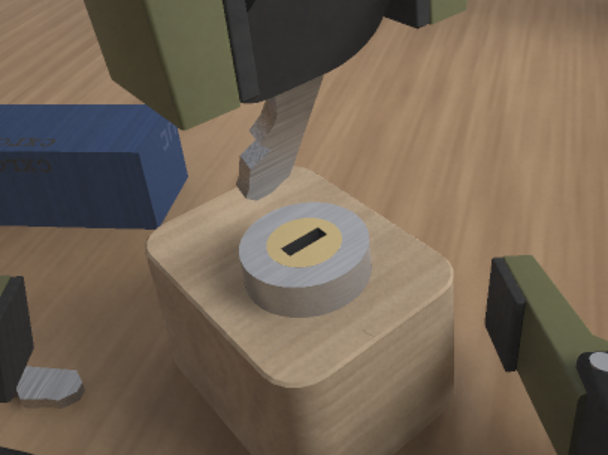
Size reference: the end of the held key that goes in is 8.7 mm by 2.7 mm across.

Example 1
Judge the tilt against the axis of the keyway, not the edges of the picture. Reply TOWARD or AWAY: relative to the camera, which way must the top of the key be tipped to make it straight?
AWAY
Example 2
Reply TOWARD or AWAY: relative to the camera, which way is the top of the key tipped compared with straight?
TOWARD
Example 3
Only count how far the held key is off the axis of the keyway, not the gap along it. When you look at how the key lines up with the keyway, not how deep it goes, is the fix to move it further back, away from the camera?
Yes
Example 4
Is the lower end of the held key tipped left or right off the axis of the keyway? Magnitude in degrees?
14 degrees left
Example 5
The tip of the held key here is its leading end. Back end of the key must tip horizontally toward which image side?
Left
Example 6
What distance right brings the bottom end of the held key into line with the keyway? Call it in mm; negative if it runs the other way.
6.4
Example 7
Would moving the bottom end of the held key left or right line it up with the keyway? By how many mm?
6.4 mm right
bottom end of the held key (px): (259, 190)
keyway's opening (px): (304, 241)
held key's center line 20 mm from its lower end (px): (280, 117)
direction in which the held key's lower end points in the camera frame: [-0.25, 0.59, 0.77]
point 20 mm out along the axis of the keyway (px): (292, 155)
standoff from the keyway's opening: 25.0 mm
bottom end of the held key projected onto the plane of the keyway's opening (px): (278, 308)
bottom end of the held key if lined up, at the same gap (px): (289, 131)
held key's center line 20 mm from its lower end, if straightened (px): (240, 76)
